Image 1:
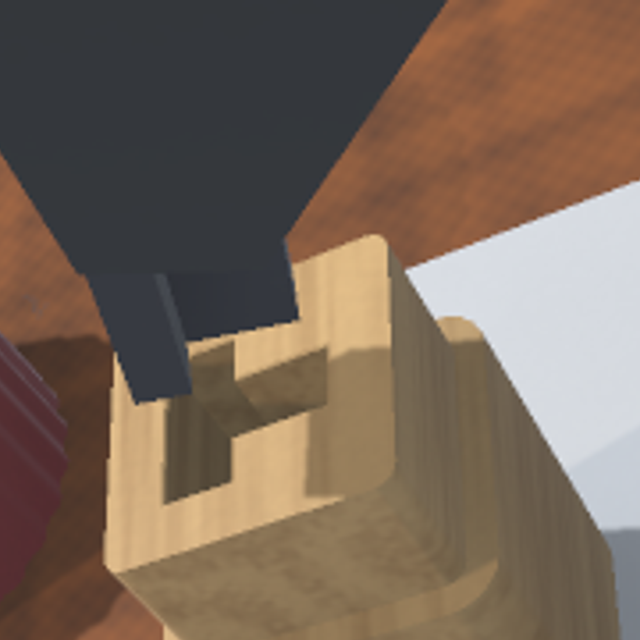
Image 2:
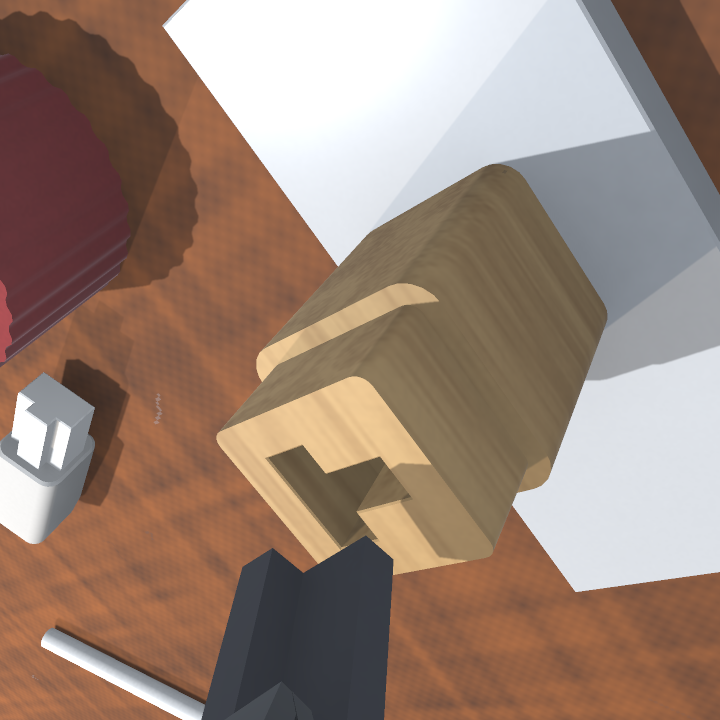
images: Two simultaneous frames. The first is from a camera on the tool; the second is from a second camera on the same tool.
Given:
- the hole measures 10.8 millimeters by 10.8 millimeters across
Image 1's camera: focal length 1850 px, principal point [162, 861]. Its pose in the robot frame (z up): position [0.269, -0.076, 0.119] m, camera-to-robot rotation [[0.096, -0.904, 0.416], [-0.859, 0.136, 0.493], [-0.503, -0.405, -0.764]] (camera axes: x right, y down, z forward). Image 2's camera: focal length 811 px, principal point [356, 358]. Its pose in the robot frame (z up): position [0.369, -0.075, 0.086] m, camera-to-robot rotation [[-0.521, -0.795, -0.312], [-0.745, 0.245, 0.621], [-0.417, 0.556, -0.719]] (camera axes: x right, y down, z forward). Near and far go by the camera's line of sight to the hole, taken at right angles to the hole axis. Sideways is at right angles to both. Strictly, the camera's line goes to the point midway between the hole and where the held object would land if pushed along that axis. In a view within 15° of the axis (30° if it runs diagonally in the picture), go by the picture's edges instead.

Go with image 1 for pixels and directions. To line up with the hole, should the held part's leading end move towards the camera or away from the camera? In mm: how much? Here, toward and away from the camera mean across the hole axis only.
2 mm away

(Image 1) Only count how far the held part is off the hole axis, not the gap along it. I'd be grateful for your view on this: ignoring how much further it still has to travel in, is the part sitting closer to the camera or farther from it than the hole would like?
closer

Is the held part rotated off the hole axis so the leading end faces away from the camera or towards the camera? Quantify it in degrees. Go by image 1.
16 degrees away

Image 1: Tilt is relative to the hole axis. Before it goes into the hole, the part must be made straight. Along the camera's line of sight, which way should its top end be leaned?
Away from the camera

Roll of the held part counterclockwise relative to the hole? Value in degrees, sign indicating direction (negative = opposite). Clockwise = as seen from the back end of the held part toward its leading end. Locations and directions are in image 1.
4

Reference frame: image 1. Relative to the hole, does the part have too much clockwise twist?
No.

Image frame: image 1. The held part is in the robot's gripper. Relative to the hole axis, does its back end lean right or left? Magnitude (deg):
13 degrees right
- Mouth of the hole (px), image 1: [244, 403]
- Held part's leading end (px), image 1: [212, 318]
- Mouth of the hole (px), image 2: [347, 492]
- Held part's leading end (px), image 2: [332, 572]
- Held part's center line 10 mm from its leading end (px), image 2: [315, 691]
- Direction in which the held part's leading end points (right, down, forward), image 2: [0.08, -0.53, 0.84]
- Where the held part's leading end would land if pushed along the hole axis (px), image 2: [376, 497]
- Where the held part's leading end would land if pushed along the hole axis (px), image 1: [280, 406]

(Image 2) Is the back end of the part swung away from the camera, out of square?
No
